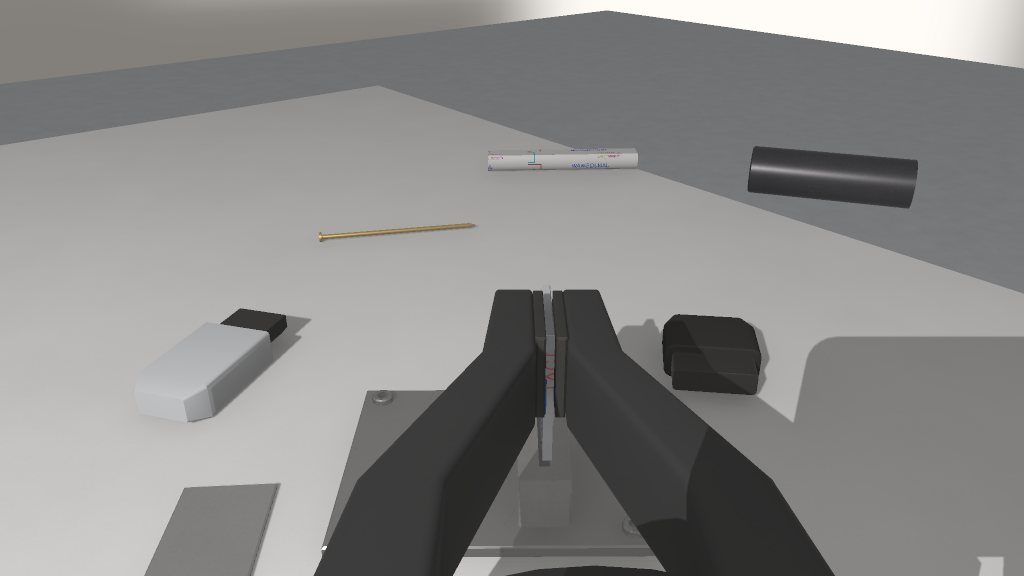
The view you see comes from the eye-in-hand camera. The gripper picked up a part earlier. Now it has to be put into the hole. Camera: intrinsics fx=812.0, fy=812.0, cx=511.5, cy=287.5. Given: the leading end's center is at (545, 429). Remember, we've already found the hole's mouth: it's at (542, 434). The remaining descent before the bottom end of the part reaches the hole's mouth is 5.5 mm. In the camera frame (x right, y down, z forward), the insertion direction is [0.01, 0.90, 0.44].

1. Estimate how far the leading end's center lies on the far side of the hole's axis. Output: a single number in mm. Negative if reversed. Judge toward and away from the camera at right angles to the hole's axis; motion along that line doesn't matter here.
-5.4

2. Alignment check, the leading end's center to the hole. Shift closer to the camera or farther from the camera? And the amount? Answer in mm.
Farther, 5.4 mm

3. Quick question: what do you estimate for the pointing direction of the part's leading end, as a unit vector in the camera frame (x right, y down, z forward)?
[0.00, 0.90, 0.44]

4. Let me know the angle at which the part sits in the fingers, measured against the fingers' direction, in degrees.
90°

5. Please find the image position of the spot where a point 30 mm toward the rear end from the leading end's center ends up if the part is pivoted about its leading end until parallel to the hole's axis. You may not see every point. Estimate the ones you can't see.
(546, 316)

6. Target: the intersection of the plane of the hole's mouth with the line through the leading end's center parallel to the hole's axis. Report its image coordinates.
(544, 448)

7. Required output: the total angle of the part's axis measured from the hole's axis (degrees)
0°
